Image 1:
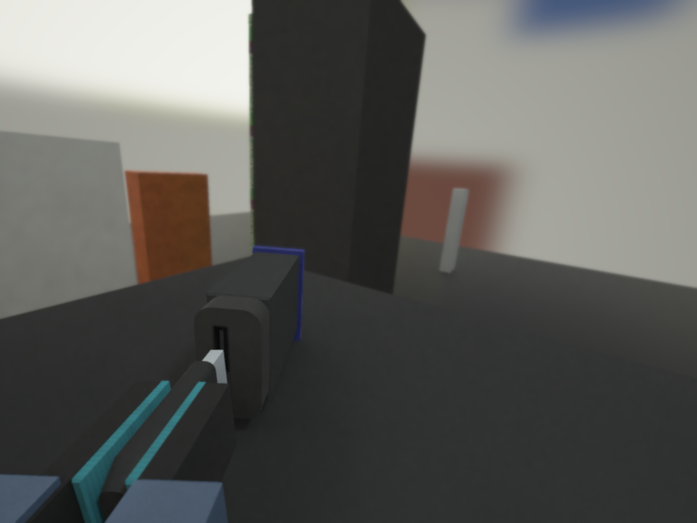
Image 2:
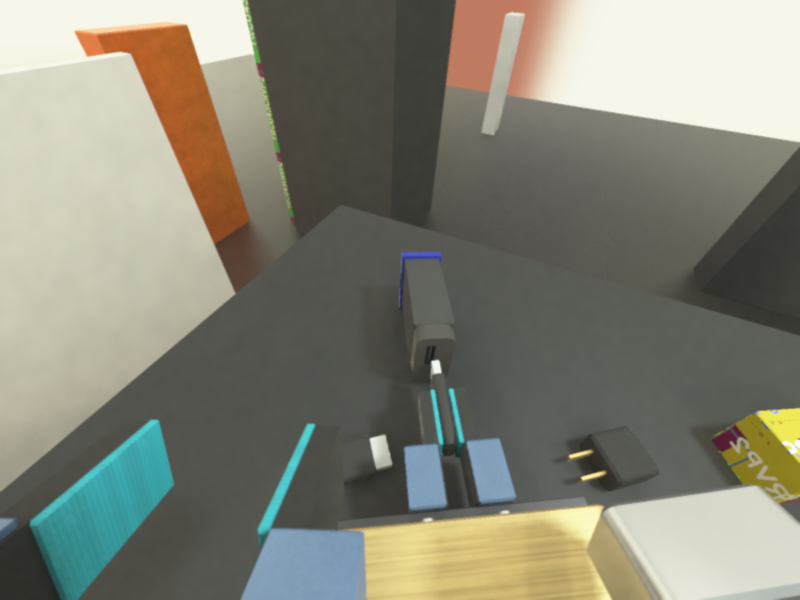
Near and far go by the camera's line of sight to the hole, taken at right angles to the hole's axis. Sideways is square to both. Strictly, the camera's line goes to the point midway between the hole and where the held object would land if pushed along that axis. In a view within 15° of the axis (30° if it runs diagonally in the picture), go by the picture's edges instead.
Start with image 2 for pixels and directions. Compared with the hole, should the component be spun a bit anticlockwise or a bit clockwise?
clockwise
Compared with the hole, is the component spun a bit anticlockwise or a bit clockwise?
anticlockwise
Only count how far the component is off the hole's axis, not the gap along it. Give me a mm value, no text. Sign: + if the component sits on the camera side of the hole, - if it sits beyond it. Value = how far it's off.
-5
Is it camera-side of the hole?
No.
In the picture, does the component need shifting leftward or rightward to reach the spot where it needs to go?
It needs shifting leftward.
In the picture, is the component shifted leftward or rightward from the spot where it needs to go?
It's shifted rightward.
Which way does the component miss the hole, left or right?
right
